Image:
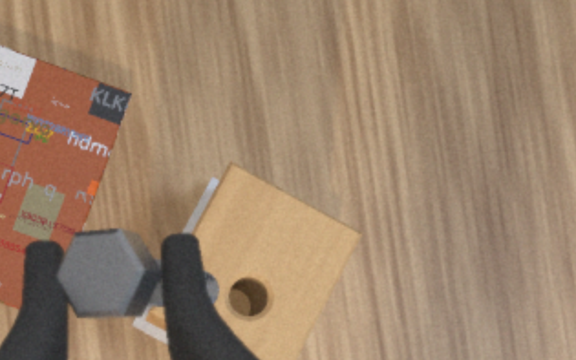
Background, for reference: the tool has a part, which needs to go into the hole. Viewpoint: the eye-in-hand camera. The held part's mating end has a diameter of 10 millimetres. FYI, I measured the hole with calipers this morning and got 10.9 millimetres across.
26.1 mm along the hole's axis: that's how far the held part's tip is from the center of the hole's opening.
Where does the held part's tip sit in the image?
x=200, y=290
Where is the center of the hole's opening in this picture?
x=249, y=296
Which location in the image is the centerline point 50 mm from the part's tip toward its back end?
x=117, y=276
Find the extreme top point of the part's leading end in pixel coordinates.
x=200, y=270
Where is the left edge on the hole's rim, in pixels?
x=229, y=296
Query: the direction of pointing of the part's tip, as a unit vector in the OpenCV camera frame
[0.35, 0.01, 0.94]
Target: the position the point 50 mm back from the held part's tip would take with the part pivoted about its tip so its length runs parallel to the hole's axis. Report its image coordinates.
x=225, y=263
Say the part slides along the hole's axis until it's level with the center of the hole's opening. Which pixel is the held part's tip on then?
x=191, y=300
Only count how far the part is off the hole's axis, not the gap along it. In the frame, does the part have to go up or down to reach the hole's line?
It has to go up in the frame.
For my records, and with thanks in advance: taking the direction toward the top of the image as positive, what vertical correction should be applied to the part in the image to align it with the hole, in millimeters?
+1 mm
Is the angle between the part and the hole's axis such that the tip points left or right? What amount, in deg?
right, 23°
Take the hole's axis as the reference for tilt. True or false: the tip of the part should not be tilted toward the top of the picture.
True
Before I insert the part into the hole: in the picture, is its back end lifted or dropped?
Dropped
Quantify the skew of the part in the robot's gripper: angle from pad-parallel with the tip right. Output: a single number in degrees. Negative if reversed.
24
